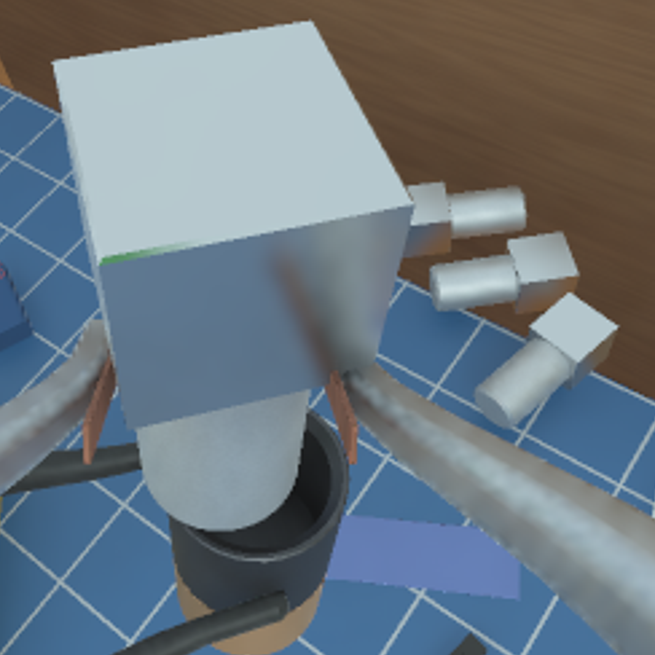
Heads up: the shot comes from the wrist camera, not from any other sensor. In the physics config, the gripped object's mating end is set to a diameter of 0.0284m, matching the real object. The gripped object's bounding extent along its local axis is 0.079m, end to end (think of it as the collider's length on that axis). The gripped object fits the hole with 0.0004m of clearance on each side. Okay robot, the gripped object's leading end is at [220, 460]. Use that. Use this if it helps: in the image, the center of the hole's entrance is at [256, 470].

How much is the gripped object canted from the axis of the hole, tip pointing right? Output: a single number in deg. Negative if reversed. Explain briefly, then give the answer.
Tip at [220, 460]
50 mm back along its center line: [220, 290]
If it were straight, that would be at [220, 290]
The difference has a component of 0.0 px left
At about 7.36 px/mm, that's 0.0 / 7.36 = 0.0 mm
Its tail end leans asin(0.0 / 50) = 0° that way
=> 0

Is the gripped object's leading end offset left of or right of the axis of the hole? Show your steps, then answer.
Tip at [220, 460], hole at [256, 470]
Gap along the axis ≈ 8.9 mm
Pushed straight in, it lands at [220, 482]
Its miss has a component of 36.1 px left
Scale that way ≈ 5.23 px/mm
Offset = 36.1 / 5.23 = 6.9 mm
=> Left

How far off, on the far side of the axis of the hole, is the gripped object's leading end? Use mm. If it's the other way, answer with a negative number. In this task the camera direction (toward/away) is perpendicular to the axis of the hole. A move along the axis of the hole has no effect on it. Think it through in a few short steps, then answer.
Tip at [220, 460], hole at [256, 470]
Gap along the axis ≈ 8.9 mm
Pushed straight in, it lands at [220, 482]
Its miss has a component of 13.8 px toward the camera
Scale that way ≈ 4.79 px/mm
Offset = 13.8 / 4.79 = 2.9 mm
=> -2.9

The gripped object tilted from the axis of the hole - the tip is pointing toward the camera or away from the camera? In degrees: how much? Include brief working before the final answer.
If it were straight, the gripped object would be seen about 27° from end-on
It's seen about 27° from end-on
Its tail end leans 27 - 27 = 0°
=> 0°
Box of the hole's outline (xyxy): [181, 404, 332, 542]
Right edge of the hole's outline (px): [332, 473]
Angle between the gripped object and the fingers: 53°
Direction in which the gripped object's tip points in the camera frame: [0.00, 0.61, 0.79]
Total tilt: 0°
